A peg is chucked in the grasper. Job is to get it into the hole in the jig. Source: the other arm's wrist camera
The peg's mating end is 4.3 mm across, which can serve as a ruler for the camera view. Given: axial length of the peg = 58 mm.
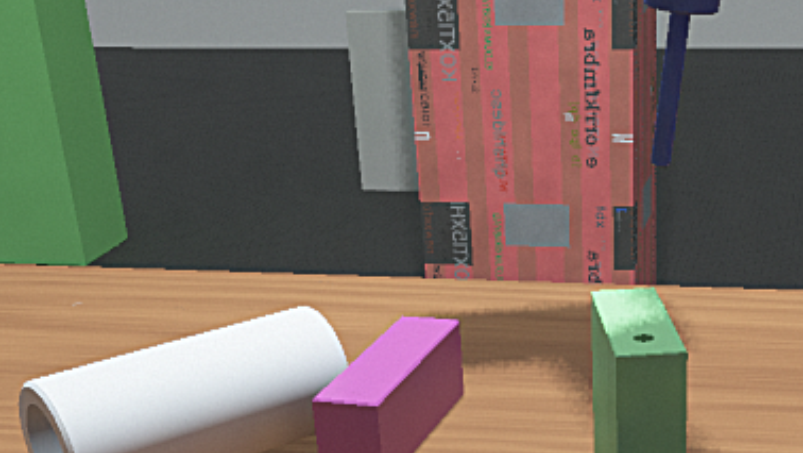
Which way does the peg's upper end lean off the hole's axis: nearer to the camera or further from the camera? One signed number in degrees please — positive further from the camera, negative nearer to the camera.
1
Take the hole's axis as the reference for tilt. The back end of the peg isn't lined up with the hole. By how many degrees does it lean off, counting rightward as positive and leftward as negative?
+7°
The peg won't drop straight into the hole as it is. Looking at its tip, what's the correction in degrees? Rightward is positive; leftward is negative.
+7°
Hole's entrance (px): (643, 338)
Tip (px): (660, 164)
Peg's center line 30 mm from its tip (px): (679, 17)
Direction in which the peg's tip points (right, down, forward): [-0.09, 0.87, 0.49]
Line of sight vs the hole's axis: 70°
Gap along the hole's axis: 39.1 mm
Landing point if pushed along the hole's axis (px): (659, 336)
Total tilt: 7°
